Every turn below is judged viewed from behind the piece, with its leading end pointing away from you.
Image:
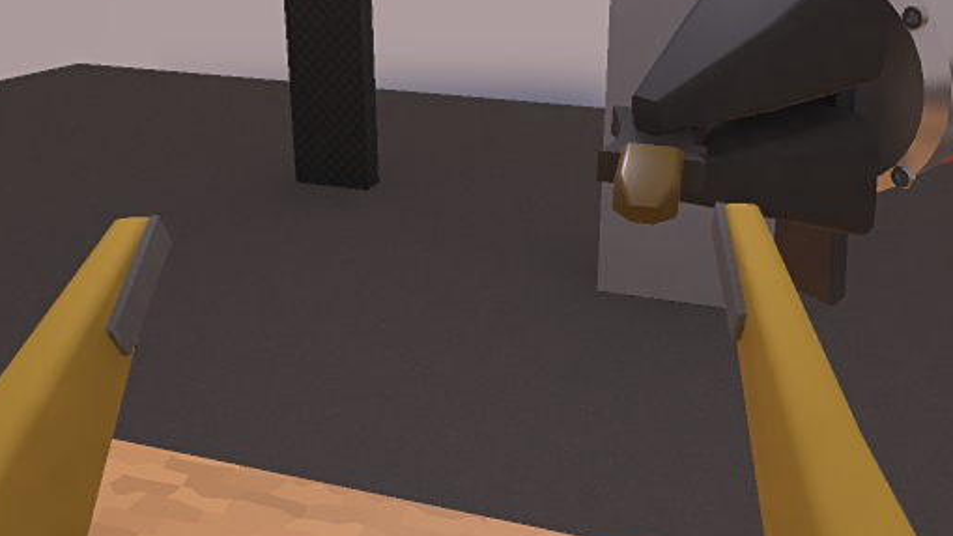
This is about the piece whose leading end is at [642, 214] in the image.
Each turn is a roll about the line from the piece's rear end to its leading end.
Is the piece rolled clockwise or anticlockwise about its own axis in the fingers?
anticlockwise
